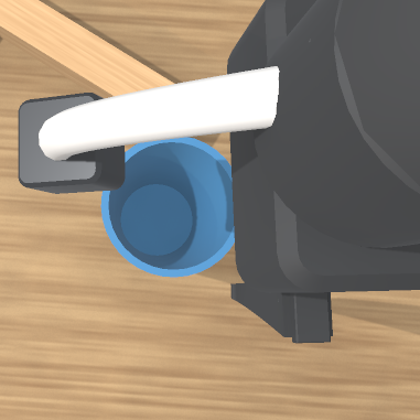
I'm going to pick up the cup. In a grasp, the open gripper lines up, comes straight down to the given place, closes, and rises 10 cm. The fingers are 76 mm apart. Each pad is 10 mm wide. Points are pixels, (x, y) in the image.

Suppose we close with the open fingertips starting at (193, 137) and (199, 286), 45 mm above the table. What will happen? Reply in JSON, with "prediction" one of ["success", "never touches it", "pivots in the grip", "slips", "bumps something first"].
{"prediction": "success"}
